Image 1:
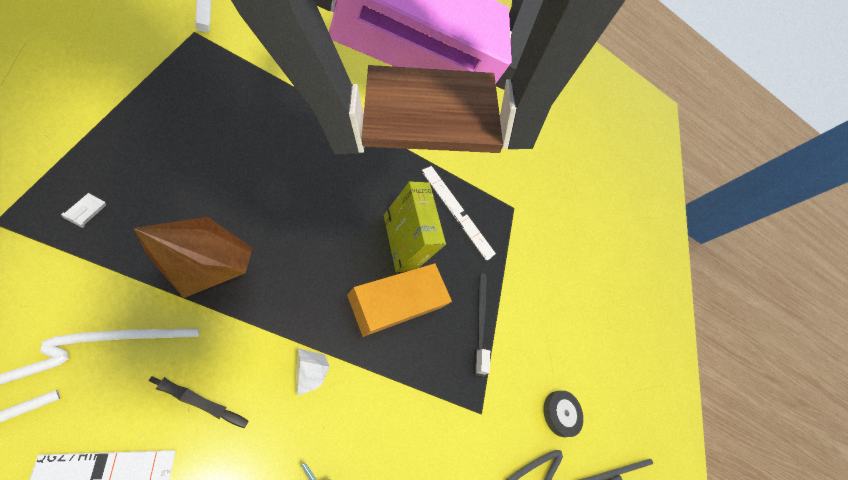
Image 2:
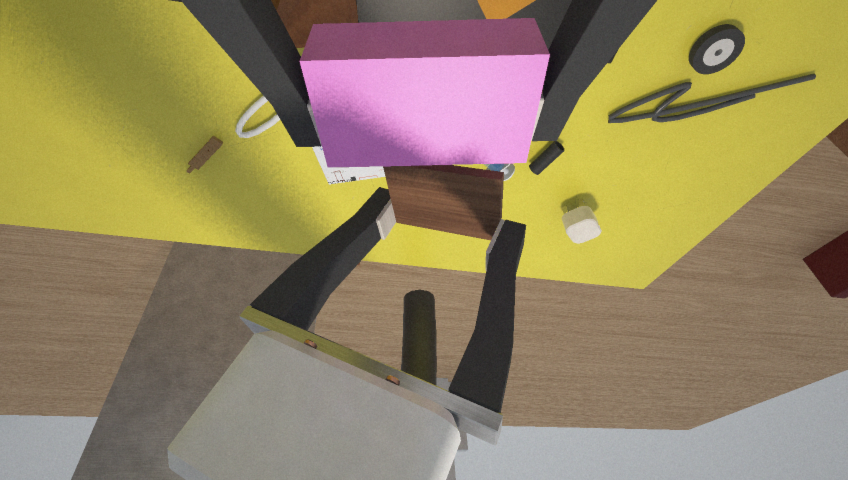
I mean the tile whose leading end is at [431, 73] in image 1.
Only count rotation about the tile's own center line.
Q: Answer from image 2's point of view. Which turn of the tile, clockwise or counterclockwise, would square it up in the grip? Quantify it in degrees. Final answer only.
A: 6 degrees clockwise
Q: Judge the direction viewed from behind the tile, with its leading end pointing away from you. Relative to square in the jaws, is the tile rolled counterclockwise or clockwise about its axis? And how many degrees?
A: 6 degrees clockwise
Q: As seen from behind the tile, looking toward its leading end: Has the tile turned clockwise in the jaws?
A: Yes
